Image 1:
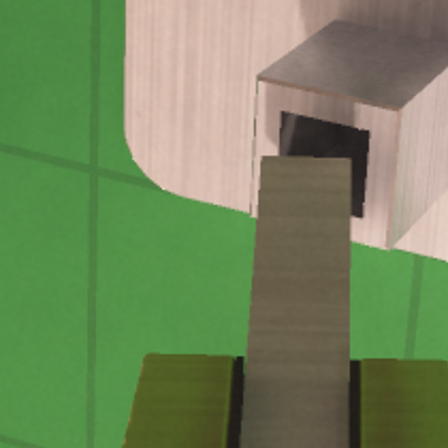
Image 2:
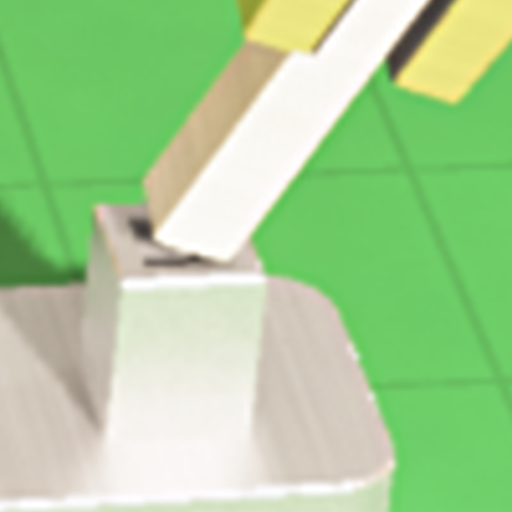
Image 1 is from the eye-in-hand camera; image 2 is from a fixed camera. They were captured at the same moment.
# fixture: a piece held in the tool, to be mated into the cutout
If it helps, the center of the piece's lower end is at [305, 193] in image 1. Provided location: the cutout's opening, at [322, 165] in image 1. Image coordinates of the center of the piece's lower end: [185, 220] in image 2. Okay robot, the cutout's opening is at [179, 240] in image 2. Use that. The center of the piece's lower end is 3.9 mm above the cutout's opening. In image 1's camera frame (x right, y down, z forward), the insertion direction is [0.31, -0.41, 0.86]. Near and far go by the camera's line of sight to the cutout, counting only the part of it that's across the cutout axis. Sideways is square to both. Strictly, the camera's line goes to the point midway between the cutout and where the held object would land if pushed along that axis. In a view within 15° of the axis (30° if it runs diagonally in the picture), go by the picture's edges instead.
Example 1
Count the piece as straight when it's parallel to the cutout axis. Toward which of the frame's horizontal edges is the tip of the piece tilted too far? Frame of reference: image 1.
Toward the top edge
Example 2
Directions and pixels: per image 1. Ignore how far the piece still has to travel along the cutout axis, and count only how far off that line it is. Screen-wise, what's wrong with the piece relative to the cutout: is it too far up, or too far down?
It's too far down on the screen.
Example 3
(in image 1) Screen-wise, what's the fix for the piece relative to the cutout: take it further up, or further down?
Take it further up on the screen.
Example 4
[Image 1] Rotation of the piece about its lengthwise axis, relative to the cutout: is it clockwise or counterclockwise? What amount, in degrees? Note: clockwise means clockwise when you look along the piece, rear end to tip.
0°
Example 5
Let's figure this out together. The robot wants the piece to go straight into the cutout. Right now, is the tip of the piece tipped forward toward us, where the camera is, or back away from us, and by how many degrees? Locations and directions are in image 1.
Back away from us, 5 degrees.
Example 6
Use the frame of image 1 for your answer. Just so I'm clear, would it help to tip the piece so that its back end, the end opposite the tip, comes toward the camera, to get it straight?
No
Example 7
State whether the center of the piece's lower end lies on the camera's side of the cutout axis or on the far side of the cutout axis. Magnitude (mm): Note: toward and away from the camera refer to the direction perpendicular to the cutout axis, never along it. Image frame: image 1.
Far side, 1.5 mm
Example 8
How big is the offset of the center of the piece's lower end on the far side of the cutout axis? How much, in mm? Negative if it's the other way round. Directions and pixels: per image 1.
1.5
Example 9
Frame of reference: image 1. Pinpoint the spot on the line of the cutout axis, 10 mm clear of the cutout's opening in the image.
[284, 198]
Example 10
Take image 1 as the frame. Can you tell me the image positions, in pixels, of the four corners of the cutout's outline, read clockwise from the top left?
[280, 110], [370, 130], [363, 218], [275, 198]
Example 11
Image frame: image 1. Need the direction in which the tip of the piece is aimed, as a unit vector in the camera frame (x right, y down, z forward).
[-0.05, -0.65, 0.76]
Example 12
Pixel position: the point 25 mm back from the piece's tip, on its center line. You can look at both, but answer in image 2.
[297, 70]
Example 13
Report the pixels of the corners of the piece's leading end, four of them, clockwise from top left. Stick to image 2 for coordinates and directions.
[143, 180], [214, 201], [226, 260], [155, 239]
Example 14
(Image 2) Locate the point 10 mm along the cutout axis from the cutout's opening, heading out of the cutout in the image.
[187, 165]
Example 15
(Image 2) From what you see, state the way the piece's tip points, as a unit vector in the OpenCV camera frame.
[-0.45, 0.61, 0.65]
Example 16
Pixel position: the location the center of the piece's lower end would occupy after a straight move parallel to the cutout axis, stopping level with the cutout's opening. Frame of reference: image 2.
[182, 248]
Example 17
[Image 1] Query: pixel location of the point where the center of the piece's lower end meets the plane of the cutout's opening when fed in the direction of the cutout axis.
[320, 180]
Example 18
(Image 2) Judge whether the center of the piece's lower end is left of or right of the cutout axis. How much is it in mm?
Right, 0.4 mm
